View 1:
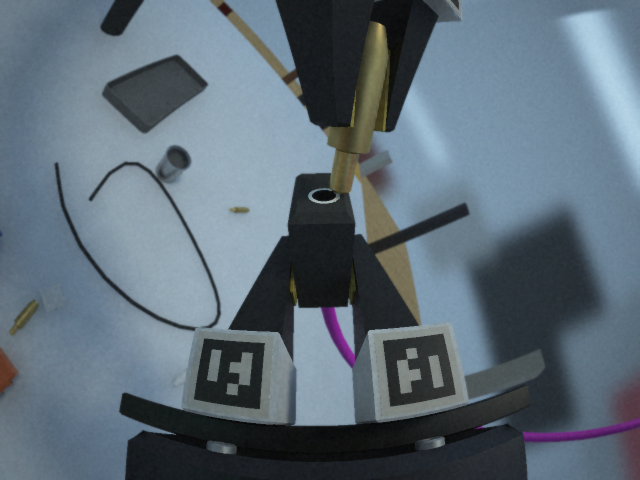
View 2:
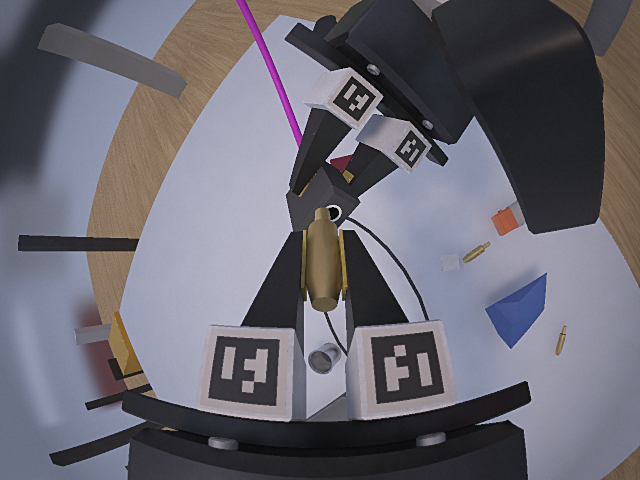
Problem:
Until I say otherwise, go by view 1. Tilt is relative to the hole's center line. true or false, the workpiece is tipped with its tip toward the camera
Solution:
true

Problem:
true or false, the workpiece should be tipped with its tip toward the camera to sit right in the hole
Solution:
false

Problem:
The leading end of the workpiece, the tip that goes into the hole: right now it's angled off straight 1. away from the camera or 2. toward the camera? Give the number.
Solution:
2

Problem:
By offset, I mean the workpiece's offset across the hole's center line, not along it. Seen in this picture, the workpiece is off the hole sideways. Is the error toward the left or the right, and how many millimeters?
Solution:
Toward the right, 3.7 mm

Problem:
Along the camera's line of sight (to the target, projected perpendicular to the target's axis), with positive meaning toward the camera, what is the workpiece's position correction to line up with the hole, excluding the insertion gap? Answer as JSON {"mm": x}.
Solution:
{"mm": 1.3}

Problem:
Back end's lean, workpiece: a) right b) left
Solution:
a
